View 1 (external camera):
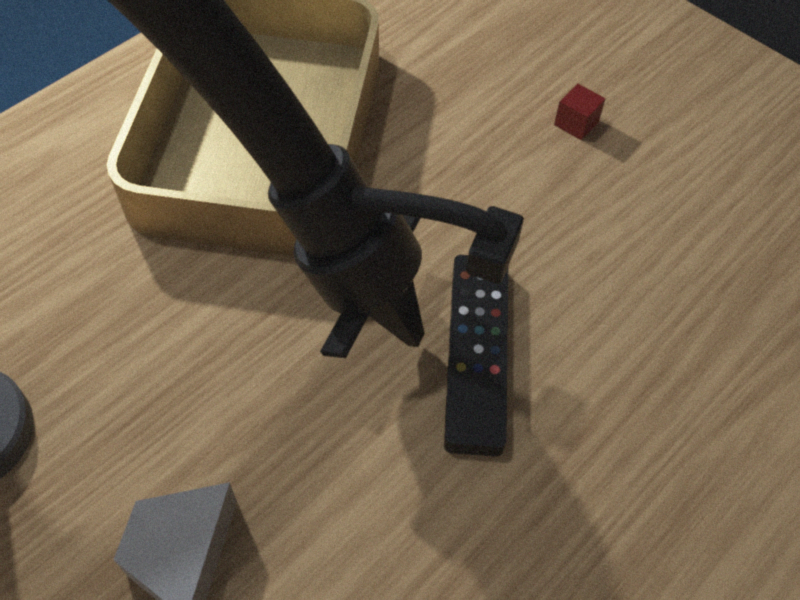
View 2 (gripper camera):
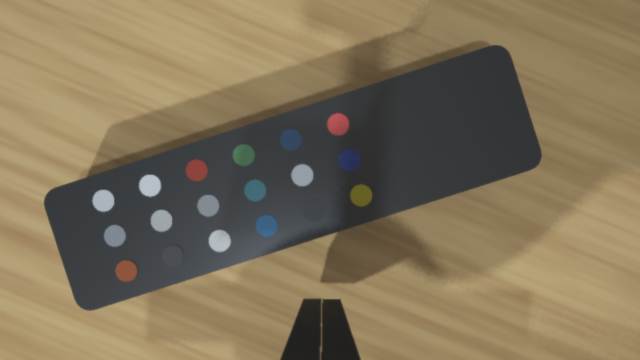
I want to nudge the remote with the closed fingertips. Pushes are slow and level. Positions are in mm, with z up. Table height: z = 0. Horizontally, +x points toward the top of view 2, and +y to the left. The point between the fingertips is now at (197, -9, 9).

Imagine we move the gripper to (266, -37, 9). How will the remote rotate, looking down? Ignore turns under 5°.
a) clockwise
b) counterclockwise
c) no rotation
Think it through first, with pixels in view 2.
The push goes from (321, 305) to (401, 105).
In view 2, it goes mostly up.
The center of mass is at (292, 178).
The push's line passes right of the center of mass.
Pushing up, right of the center of mass, turns it counterclockwise.
Answer: b

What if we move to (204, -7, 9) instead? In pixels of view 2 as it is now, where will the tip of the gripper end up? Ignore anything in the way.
(314, 285)

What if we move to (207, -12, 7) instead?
(330, 274)
